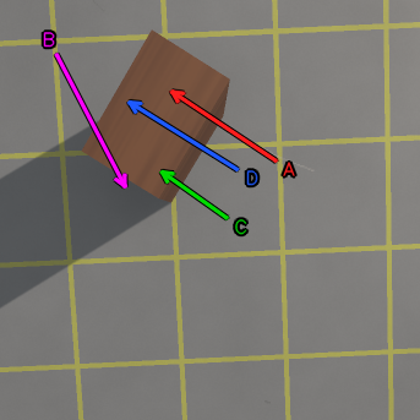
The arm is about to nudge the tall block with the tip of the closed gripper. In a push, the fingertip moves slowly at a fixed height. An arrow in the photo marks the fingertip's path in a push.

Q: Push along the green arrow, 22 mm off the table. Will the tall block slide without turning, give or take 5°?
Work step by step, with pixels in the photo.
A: The push goes from (226, 217) to (162, 172).
In the photo, it goes mostly left.
The center of mass is at (163, 130). Projected to the push's height, it's at (165, 136).
The push's line passes below the center of mass.
Pushing left, below the center of mass, turns it clockwise.
Answer: No
